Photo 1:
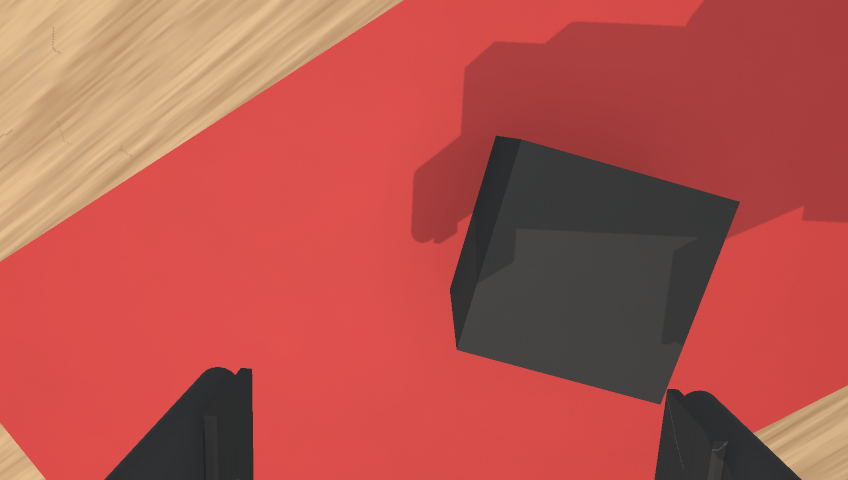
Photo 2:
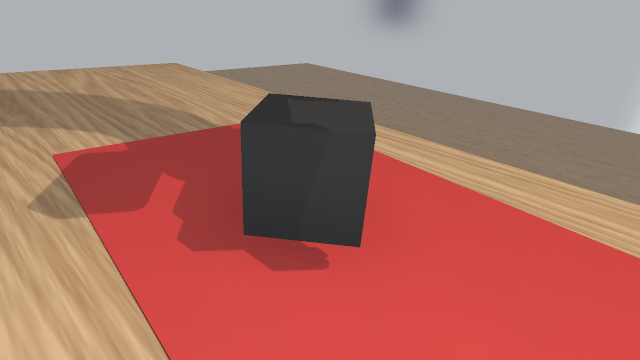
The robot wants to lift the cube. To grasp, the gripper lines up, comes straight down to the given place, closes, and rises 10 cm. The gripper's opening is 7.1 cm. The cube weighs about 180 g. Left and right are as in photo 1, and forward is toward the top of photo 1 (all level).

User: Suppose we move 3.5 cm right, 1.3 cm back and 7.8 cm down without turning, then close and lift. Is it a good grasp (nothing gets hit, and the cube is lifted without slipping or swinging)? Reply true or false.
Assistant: true

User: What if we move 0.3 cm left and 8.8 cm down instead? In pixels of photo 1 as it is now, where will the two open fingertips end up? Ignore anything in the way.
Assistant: (326, 290) and (543, 300)

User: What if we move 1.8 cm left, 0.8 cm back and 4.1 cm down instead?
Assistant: (231, 372) and (516, 386)
